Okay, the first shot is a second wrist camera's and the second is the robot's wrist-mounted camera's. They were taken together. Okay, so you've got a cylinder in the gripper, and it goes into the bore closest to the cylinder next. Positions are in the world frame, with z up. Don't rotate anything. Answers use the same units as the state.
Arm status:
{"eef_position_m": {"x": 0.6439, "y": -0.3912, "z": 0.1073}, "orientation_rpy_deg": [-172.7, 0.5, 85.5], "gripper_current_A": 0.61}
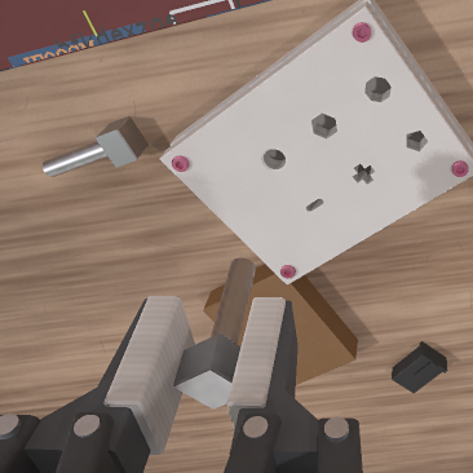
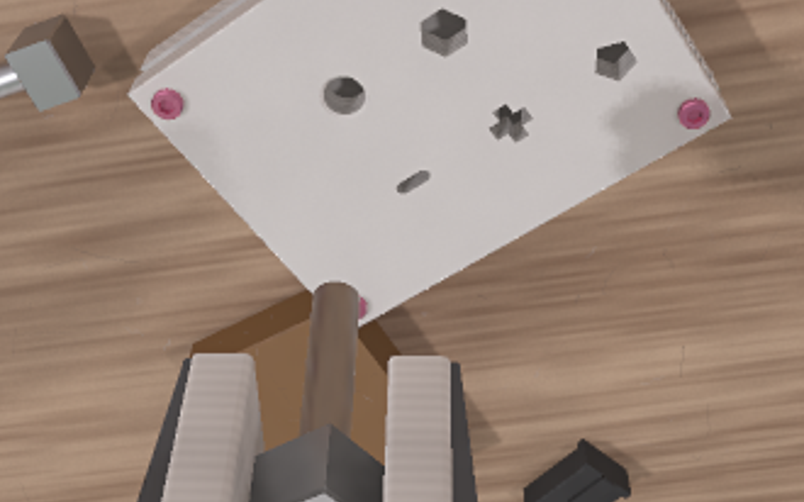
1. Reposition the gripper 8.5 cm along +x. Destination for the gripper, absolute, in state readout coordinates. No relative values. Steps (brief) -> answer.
Now at {"x": 0.6439, "y": -0.3912, "z": 0.1073}
Move by {"x": 0.0850, "y": 0.0000, "z": 0.0000}
x: 0.6439 + 0.0850 = 0.7289
y: -0.3912 + 0.0000 = -0.3912
z: 0.1073 + 0.0000 = 0.1073
Answer: {"x": 0.7289, "y": -0.3912, "z": 0.1073}
